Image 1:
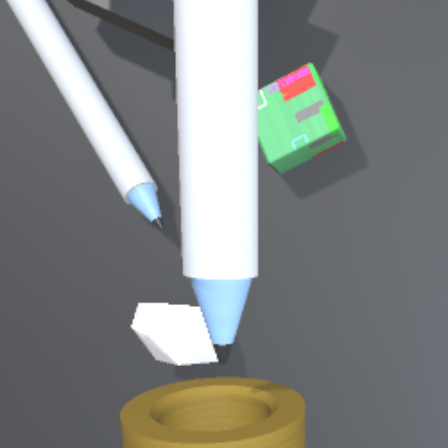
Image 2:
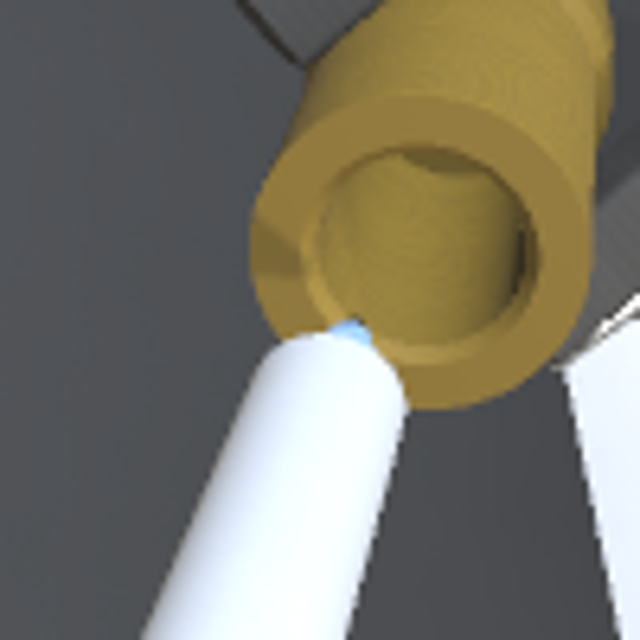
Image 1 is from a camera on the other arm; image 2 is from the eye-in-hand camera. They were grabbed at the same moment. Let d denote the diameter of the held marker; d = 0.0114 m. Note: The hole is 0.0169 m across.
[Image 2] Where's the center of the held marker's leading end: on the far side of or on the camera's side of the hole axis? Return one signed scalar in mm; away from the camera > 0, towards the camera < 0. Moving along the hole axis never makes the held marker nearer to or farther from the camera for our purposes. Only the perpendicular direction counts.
5
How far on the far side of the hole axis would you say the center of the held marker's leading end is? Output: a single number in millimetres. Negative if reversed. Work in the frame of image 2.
5
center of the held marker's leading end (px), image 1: (222,363)
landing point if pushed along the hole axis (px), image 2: (362,297)
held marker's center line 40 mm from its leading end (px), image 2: (262,591)
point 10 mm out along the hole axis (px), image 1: (212,343)
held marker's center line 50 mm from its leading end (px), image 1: (216,19)
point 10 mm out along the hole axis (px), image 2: (409,307)
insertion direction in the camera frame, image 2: [-0.01, -0.35, 0.94]
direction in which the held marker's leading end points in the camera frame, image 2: [0.02, -0.35, 0.94]
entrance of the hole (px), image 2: (420,256)
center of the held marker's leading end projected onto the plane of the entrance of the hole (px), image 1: (224,392)
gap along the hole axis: 5 mm
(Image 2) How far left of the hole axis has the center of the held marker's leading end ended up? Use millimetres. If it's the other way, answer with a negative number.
4
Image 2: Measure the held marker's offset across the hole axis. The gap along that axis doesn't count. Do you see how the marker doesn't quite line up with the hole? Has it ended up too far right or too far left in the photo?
It's ended up too far left.
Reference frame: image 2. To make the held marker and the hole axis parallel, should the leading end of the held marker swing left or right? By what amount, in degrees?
left, 2°
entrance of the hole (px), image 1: (215,405)
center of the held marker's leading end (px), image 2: (355,322)
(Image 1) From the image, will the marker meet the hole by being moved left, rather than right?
Yes
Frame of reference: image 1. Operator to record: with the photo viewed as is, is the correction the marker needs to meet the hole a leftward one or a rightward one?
Leftward
